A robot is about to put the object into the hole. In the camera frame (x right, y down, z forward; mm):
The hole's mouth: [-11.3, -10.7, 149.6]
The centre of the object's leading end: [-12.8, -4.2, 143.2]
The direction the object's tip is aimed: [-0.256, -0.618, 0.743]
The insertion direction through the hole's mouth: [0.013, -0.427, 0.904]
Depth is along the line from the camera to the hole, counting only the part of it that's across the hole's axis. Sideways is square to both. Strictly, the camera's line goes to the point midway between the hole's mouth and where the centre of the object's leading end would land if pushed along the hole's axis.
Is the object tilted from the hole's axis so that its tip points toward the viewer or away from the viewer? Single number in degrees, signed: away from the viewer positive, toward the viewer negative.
-10
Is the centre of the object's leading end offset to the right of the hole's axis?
No
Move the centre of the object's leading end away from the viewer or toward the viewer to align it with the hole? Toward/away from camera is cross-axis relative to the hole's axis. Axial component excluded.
Toward
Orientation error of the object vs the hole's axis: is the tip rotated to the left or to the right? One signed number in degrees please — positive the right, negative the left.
-19
